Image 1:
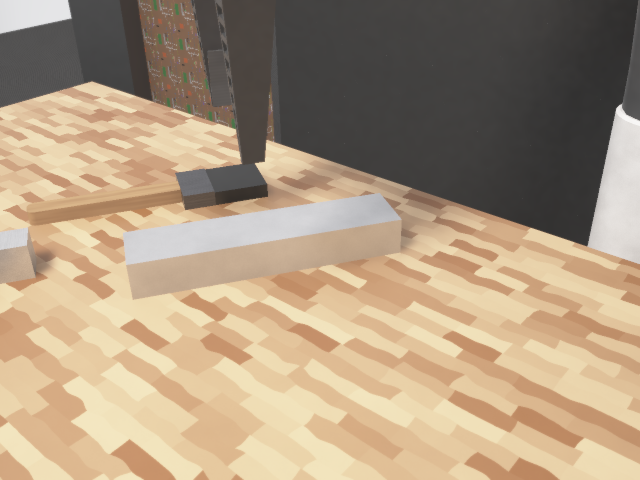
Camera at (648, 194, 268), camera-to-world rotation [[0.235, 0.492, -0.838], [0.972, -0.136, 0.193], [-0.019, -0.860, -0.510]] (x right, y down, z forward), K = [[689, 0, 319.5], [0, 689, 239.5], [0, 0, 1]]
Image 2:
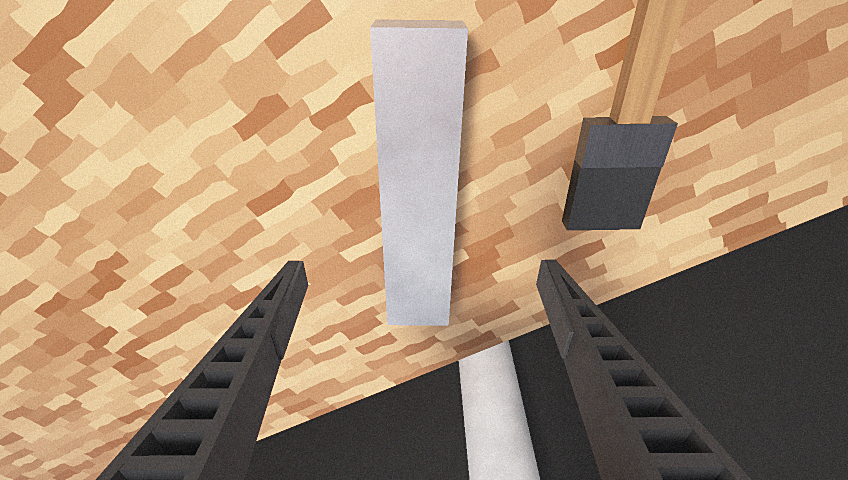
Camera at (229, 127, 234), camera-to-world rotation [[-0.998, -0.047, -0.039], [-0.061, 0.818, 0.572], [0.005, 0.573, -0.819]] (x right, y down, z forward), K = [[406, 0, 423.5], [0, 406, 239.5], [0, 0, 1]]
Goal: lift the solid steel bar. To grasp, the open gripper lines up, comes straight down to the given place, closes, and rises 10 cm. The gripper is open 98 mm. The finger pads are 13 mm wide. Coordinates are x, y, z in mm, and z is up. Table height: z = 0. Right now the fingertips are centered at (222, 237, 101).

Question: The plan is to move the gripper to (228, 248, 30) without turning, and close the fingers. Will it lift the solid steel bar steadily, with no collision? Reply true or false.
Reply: false

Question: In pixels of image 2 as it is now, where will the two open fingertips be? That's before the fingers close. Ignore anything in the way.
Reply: (327, 208) and (495, 208)

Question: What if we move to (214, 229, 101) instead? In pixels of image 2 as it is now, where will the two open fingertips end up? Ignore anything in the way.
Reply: (324, 260) and (561, 259)

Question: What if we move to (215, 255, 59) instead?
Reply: (342, 250) and (526, 249)
